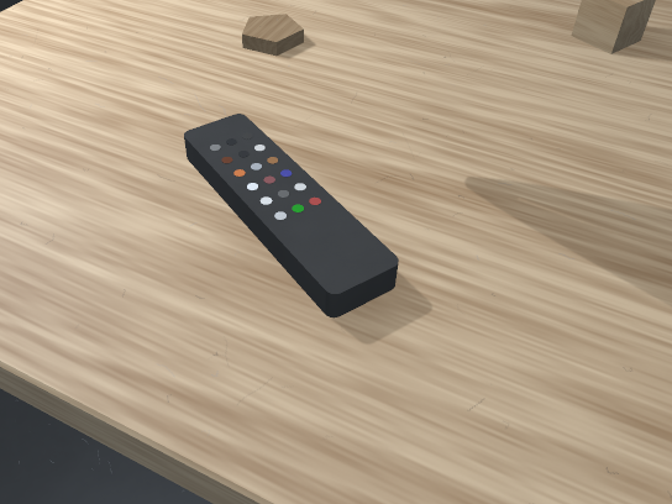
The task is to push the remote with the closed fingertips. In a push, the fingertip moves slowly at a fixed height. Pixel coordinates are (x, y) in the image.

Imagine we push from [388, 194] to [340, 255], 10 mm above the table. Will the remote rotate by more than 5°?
Yes
